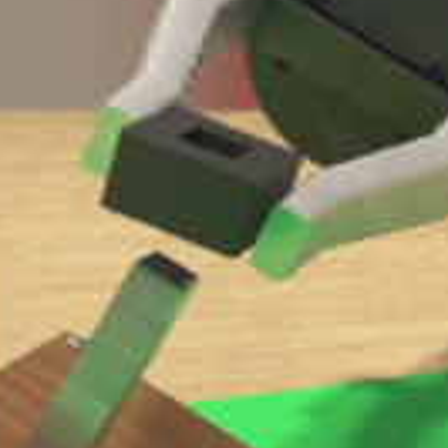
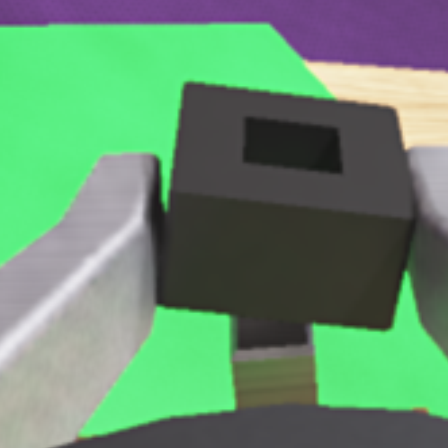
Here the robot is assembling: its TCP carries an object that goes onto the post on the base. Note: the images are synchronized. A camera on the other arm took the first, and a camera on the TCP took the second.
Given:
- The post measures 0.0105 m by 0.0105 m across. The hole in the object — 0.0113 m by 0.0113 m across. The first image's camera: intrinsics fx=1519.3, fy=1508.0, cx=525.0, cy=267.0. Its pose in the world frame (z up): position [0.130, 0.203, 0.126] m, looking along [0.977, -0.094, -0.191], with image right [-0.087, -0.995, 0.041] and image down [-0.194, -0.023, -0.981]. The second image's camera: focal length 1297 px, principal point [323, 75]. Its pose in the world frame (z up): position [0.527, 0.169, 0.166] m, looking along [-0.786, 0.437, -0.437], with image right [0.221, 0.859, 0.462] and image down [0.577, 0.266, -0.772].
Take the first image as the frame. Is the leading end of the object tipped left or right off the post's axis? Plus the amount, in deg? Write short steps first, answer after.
Leading end at [193, 216]
10 mm back along its center line: [208, 168]
If it were straight, that would be at [220, 172]
The difference has a component of 12.2 px left
At about 5.51 px/mm, that's 12.2 / 5.51 = 2.2 mm
Its rear end leans asin(2.2 / 10) = 13° that way, so its leading end points right
Final answer: Right, 13°
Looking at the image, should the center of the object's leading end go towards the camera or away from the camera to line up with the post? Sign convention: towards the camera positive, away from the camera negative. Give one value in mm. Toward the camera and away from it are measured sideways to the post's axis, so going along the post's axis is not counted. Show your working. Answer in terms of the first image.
The first image: leading end at [193, 216], post at [170, 266]
The second image: leading end at [274, 254], post at [271, 323]
Let g be the gap along the axis, d the offset away from the first image's camera, and s the offset to the right in the first image
s ≈ -1.1 mm
In the first image it looks 10.3 mm out along the axis: 0.95 g + 0.32 d = 10.3
In the second image it looks 8.0 mm out along the axis: 0.74 g - 0.66 d - 0.1 s = 8.0
Solving: g = 10.8 mm, d = 0.1 mm
Final answer: +0.1
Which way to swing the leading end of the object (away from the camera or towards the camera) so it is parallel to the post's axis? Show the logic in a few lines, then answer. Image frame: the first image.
If it were straight, the object would be seen about 73° from end-on
It's seen about 70° from end-on
Its rear end leans 73 - 70 = 3° towards the camera, so its leading end points away from the camera
Final answer: Towards
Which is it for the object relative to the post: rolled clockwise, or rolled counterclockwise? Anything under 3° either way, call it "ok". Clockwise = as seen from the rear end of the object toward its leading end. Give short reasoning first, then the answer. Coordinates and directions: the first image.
Across its leading end, its midline runs from [127, 189] to [259, 243]
Matched to the post, that would run from [126, 190] to [260, 242]
So it's rolled about 2° clockwise
Final answer: ok
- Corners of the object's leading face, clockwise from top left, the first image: [96, 205], [156, 175], [282, 226], [234, 261]
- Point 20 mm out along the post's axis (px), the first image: [223, 179]
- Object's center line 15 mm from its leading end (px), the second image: [292, 145]
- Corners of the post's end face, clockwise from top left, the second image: [235, 302], [303, 297], [307, 344], [236, 350]
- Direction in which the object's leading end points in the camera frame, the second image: [-0.15, 0.90, 0.42]
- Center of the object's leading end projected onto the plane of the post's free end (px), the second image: [280, 322]
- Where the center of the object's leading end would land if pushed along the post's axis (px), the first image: [165, 263]
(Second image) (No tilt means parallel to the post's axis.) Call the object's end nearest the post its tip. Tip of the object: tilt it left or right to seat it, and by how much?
Right by 12°
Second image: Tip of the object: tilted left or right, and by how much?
Left by 12°
